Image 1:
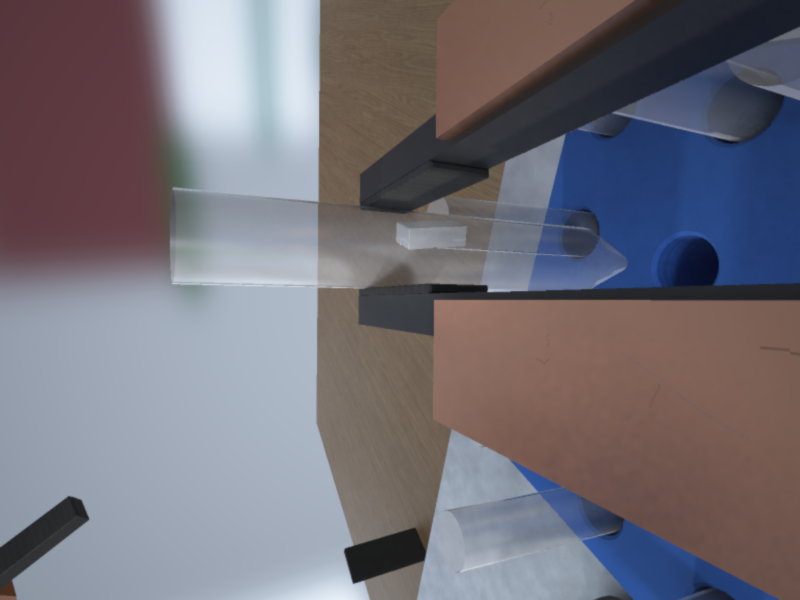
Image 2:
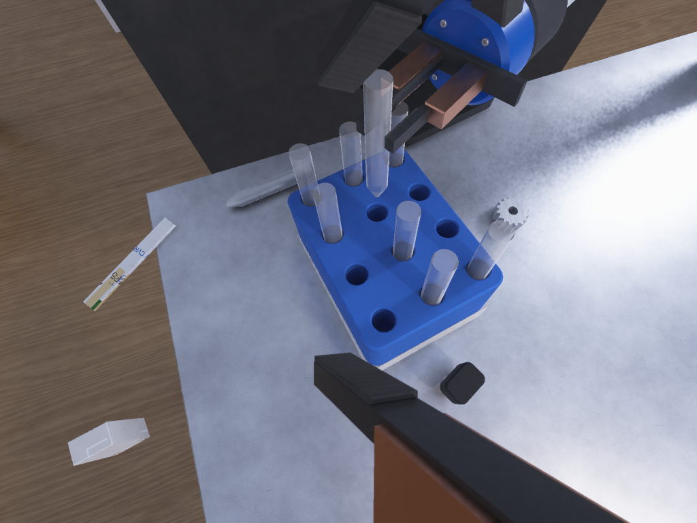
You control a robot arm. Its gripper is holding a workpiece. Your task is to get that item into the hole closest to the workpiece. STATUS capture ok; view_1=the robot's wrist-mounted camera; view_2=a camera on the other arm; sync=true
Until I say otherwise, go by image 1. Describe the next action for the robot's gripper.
It's lined up and straight, so slide it straight in.
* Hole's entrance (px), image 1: (683, 267)
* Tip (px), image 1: (620, 263)
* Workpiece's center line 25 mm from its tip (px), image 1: (548, 258)
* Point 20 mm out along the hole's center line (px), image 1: (635, 264)
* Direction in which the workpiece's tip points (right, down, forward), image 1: [0.92, 0.01, 0.40]
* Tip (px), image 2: (376, 195)
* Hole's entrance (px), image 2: (376, 212)
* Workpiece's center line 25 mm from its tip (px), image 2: (377, 176)
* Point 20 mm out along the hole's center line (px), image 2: (377, 199)
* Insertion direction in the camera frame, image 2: [0.06, 0.43, 0.90]
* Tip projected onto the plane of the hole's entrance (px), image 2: (376, 212)
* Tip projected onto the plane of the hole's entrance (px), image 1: (683, 266)
